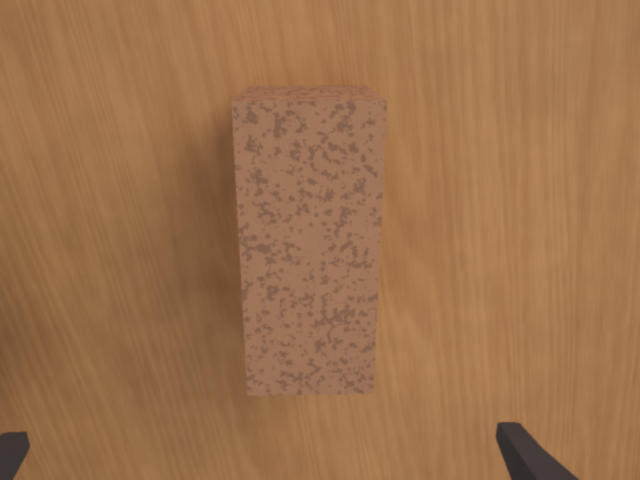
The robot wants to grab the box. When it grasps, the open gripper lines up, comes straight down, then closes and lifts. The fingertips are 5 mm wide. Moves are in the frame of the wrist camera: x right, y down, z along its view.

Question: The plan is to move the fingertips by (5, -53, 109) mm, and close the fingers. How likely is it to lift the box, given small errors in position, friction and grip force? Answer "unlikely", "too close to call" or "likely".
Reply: too close to call
